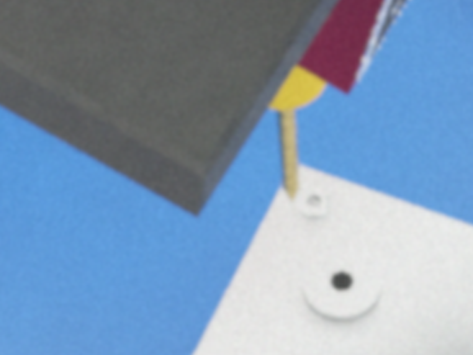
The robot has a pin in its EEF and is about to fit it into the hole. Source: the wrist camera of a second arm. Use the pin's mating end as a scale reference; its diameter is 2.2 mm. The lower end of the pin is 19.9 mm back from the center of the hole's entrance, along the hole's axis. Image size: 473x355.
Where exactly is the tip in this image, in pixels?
(292, 201)
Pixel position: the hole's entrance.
(341, 281)
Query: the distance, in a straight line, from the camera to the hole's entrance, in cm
19.6 cm
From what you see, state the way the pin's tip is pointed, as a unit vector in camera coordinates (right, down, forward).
[-0.02, 0.40, 0.92]
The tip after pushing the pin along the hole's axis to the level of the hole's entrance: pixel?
(298, 284)
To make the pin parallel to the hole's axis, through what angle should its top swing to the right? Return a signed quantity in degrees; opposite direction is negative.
0
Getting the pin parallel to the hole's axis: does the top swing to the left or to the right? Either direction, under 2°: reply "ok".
ok
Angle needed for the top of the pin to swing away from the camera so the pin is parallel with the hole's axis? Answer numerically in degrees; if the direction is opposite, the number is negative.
0
